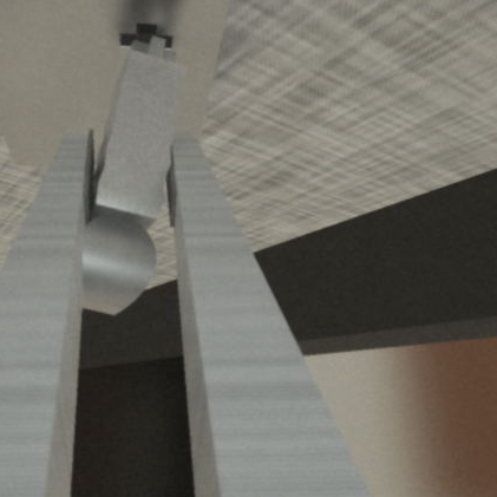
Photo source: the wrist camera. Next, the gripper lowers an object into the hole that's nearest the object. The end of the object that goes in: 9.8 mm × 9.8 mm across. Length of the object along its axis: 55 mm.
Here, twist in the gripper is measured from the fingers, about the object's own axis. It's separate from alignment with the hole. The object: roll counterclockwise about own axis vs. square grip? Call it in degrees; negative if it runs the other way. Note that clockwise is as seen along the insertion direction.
-12.5
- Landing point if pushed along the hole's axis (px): (153, 45)

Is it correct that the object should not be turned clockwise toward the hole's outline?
Yes

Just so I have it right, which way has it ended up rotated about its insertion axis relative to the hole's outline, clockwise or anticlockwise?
Clockwise
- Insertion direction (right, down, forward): [0.06, -0.88, 0.46]
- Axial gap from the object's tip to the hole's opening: 1.3 mm
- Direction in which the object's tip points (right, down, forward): [0.18, -0.89, 0.42]

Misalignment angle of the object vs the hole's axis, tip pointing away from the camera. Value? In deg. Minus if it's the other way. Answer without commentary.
-2.5

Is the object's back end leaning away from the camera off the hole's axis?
Yes

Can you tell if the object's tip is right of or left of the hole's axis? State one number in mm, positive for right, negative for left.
1.7

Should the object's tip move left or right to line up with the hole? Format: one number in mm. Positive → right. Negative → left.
-1.7
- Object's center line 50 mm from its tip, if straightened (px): (141, 278)

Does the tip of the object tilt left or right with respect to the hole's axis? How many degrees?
Right, 7.3°

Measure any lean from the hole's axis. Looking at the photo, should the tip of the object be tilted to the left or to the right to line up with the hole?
To the left.
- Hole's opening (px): (146, 41)

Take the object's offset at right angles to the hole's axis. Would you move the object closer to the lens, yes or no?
Yes

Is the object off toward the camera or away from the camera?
away from the camera
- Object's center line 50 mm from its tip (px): (105, 276)

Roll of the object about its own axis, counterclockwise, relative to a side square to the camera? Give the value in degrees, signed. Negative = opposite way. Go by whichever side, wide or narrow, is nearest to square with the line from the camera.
-7.5
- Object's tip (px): (153, 49)
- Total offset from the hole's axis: 2.0 mm
